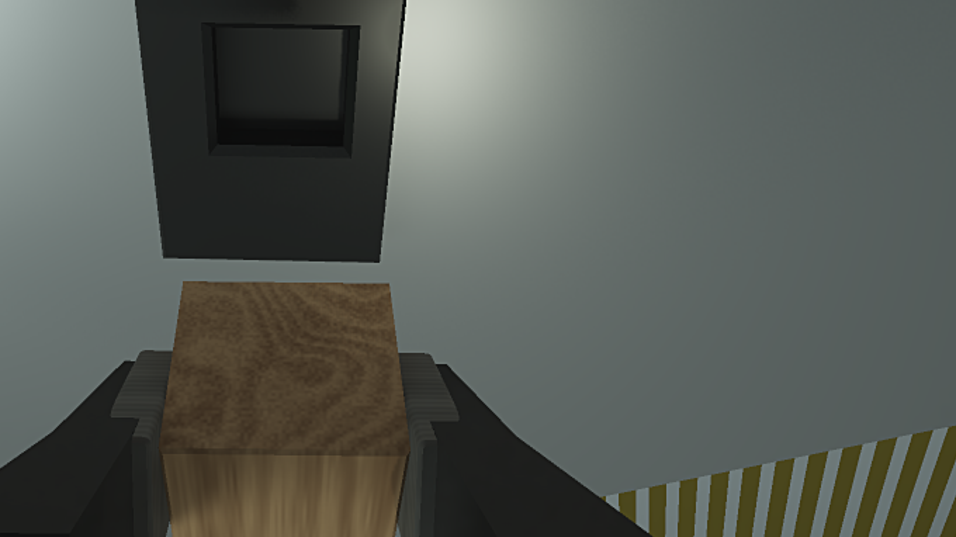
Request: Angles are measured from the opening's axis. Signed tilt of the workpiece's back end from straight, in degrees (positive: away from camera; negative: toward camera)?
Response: +2°
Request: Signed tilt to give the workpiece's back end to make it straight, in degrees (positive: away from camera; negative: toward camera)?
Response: -2°
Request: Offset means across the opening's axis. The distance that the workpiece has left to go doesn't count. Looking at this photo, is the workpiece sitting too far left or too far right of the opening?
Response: It's sitting too far right.
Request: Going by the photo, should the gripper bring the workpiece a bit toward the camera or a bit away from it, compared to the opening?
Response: A bit toward the camera, 2 mm.
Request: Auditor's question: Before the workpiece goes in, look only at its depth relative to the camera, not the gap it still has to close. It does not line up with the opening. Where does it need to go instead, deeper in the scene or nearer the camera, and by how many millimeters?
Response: Nearer the camera, 2 mm
